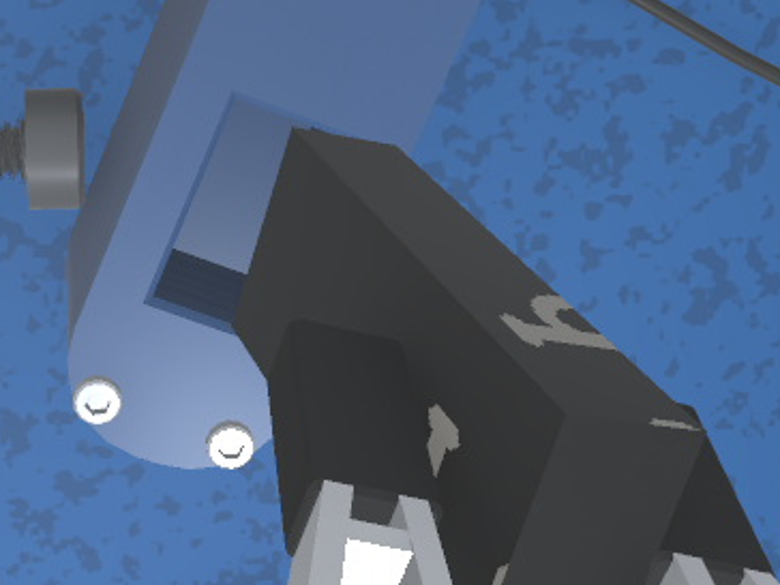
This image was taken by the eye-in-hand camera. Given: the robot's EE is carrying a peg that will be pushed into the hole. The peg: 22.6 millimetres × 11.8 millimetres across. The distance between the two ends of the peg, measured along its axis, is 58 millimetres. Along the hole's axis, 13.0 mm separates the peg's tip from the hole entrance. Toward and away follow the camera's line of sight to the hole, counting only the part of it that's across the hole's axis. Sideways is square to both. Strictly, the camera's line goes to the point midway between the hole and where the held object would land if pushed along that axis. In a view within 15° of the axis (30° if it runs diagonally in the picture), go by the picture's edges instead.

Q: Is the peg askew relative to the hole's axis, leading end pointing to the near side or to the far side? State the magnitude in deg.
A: near side, 9 degrees
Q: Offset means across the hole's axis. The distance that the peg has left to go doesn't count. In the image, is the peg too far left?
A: No
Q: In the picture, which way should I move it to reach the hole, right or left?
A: left
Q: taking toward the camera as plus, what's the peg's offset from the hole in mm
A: +0.9 mm
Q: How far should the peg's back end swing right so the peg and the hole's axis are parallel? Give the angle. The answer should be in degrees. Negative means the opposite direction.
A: -9
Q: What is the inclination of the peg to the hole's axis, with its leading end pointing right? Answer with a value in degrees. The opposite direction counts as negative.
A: -9
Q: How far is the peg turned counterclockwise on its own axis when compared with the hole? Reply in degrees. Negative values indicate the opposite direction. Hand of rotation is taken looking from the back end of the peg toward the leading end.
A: 7
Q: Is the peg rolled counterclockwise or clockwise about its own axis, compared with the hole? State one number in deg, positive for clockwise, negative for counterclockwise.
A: -7
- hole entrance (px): (252, 222)
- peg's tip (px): (312, 236)
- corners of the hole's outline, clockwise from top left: (236, 100), (354, 144), (267, 339), (152, 299)
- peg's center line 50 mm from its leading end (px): (535, 501)
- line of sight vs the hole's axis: 20 degrees
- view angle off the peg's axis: 32 degrees
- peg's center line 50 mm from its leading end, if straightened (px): (413, 462)
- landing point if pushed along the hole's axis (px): (295, 197)
